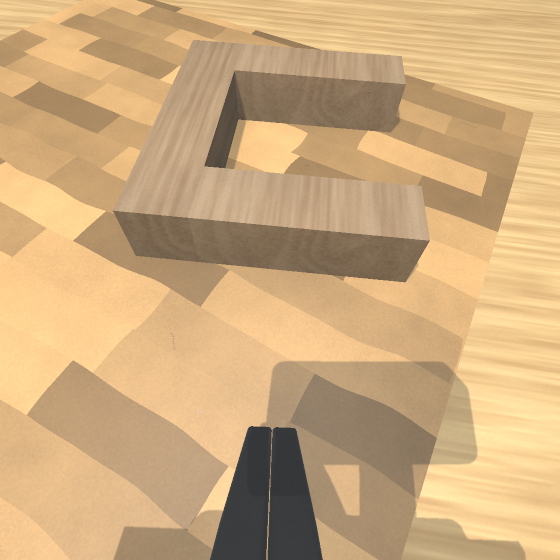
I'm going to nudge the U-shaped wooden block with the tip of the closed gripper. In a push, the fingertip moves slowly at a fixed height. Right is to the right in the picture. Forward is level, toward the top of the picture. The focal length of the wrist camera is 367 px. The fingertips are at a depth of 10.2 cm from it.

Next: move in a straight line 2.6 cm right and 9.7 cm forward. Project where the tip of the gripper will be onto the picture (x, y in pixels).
(336, 191)

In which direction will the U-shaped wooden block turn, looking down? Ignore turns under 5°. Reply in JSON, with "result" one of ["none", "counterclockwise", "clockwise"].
{"result": "counterclockwise"}

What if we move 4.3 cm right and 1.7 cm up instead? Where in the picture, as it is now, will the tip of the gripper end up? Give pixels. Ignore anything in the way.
(452, 426)

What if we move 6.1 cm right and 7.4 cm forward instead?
(430, 236)
